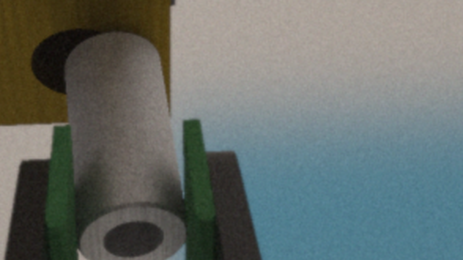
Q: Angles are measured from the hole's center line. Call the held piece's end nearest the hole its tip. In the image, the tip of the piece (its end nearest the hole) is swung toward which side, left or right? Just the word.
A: left

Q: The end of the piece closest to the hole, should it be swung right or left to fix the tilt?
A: It should be swung right.

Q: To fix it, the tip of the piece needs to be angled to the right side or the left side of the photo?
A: It needs to be angled to the right side.

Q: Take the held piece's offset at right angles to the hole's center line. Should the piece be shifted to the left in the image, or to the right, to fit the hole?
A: It should be shifted to the left.
